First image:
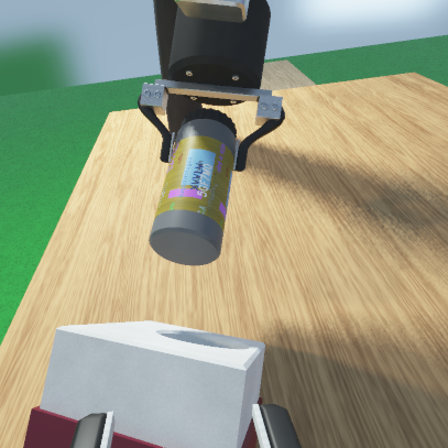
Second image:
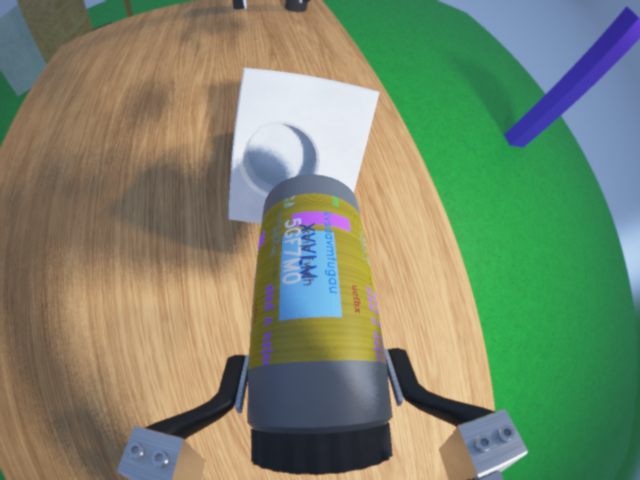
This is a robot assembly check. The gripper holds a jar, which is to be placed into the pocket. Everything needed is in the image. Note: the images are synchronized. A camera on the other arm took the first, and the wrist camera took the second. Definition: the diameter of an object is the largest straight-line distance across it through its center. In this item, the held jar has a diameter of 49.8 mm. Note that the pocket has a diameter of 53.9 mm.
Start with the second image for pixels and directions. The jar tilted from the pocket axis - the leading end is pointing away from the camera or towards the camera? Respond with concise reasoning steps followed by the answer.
If it were straight, the jar would be seen about 24° from end-on
It's seen about 45° from end-on
Its back end leans 45 - 24 = 21° away from the camera, so its leading end points towards the camera
=> towards
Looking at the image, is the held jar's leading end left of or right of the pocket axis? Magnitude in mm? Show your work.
Leading end at x=310, y=209, pocket at x=278, y=161
Gap along the axis ≈ 54.2 mm
Pushed straight in, it lands at x=309, y=178
Its miss has a component of 33.6 px right
Scale that way ≈ 1.4 px/mm
Offset = 33.6 / 1.4 = 24.0 mm
=> right, 24.0 mm
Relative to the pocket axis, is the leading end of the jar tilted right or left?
left
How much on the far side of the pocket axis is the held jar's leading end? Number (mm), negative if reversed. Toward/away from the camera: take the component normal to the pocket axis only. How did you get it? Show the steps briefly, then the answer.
The second image: leading end at x=310, y=209, pocket at x=278, y=161
The first image: leading end at x=183, y=250, pocket at x=202, y=338
Let g be the gap along the axis, d the offset away from the second image's camera, and s the offset to the right in the second image
s ≈ 23.9 mm
In the second image it looks 16.5 mm out along the axis: 0.26 g + 0.94 d - 0.24 s = 16.5
In the first image it looks 55.4 mm out along the axis: 0.99 g + 0.11 d + 0.03 s = 55.4
Solving: g = 54.3 mm, d = 8.6 mm
=> +8.6
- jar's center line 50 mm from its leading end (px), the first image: x=196, y=192
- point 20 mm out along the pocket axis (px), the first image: x=207, y=305
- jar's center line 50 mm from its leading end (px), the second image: x=314, y=295
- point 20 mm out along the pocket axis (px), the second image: x=275, y=169
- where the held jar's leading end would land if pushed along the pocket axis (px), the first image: x=170, y=330
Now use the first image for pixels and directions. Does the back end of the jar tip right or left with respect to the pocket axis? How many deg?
right, 1°
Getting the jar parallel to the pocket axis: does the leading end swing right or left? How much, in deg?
right, 1°
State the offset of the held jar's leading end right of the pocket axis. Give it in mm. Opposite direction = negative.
-20.6
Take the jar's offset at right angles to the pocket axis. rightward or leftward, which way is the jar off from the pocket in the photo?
leftward
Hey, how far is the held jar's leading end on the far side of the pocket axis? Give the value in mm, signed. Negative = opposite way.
+15.1
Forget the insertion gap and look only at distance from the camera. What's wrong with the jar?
Too far from the camera.
